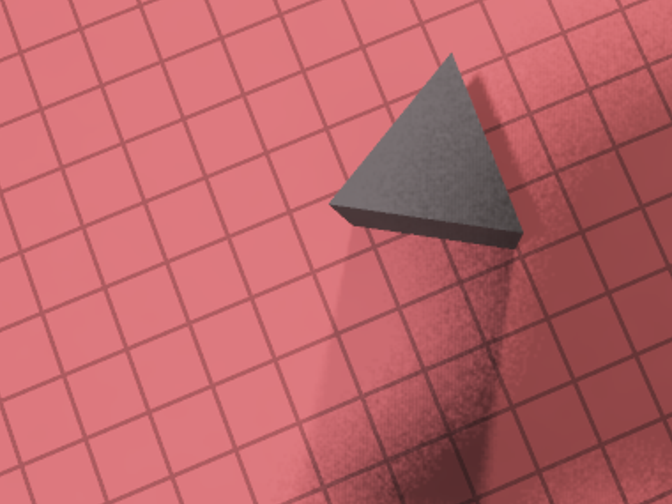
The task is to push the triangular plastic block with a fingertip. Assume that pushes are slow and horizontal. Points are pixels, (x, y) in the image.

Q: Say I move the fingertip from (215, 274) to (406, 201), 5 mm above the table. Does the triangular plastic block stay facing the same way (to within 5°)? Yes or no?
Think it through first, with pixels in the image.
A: In the image, it goes mostly right.
The center of mass is at (437, 177). Projected to the push's height, it's at (439, 186).
The push's line passes through the center of mass.
Pushing right, through the center of mass, slides it with almost no turn.
Answer: Yes
